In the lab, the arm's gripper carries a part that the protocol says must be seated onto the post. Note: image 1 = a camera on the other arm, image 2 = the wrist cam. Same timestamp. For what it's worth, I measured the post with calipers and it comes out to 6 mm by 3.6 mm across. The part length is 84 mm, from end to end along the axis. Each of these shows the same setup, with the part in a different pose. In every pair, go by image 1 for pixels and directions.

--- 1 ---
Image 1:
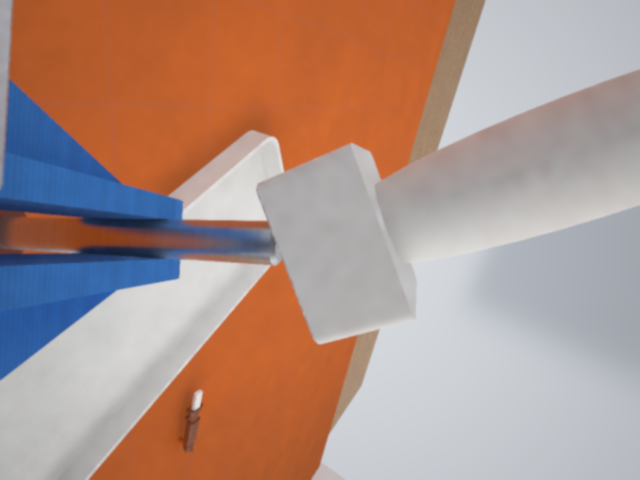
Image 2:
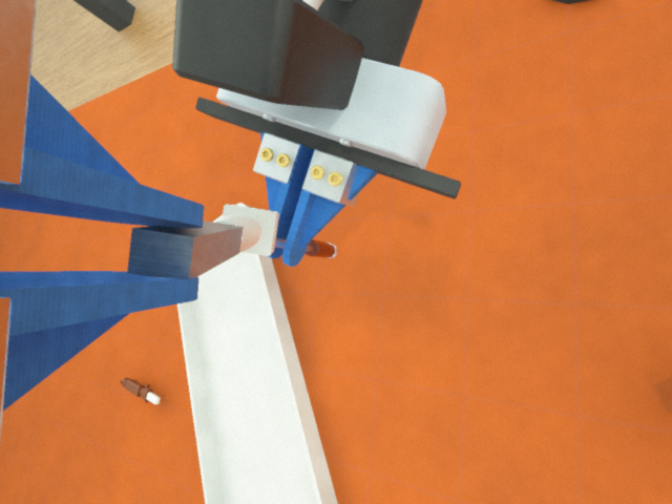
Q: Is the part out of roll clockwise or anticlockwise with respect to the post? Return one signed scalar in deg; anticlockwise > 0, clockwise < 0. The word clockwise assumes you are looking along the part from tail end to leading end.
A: 14
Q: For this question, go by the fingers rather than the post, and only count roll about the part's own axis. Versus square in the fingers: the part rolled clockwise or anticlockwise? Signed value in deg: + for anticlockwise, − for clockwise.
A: -5
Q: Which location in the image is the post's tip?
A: (280, 243)

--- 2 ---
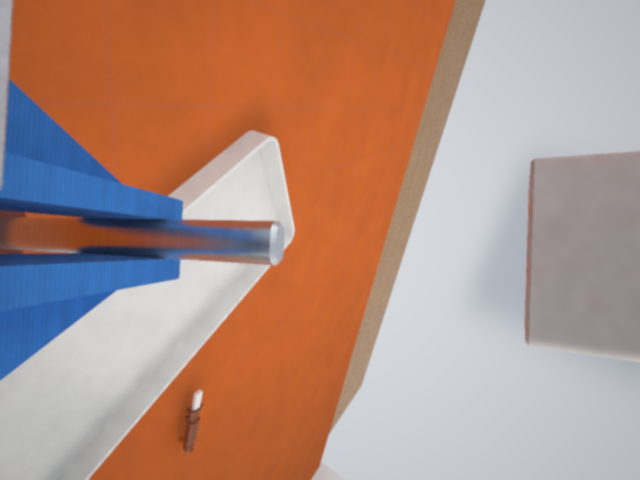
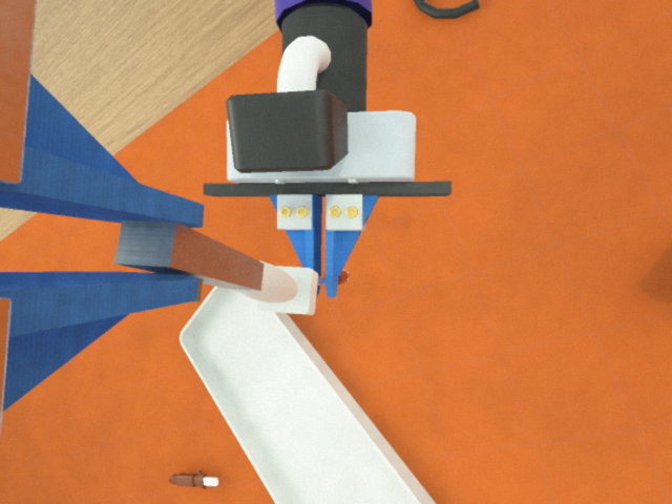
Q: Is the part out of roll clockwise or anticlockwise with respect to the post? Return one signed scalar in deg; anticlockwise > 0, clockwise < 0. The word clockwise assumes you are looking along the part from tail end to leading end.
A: 0
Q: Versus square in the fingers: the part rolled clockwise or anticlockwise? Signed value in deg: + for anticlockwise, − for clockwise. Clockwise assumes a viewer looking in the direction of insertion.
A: 0
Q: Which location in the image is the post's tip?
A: (280, 243)
